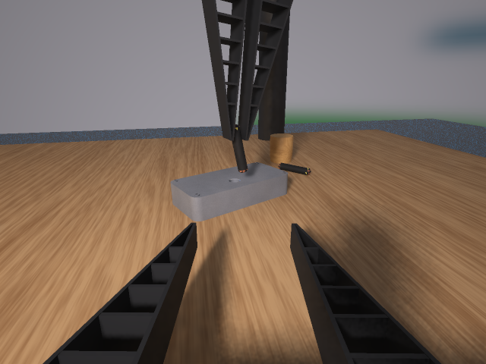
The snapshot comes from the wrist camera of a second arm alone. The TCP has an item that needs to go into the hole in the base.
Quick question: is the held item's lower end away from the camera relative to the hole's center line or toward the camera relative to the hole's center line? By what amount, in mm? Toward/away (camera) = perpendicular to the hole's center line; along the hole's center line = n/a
Unclear from this view: somewhere between 11 mm toward and 1 mm away. I'd look again from closer, or from another side.
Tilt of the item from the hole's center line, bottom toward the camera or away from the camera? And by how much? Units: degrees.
4° away
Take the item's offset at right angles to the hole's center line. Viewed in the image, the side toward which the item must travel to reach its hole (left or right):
Left
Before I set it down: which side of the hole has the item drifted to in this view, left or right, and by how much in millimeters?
Right, 9 millimeters
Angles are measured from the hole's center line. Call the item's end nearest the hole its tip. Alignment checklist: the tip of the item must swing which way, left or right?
left
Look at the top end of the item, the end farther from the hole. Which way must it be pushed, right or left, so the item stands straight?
Right
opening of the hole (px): x=234, y=180
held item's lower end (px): x=243, y=171
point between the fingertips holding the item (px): x=235, y=138
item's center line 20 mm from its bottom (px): x=239, y=151
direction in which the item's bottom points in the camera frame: [0.19, 0.89, 0.41]
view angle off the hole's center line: 70°
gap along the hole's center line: 11 mm
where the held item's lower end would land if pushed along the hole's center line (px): x=243, y=182
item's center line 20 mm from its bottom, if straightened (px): x=243, y=150
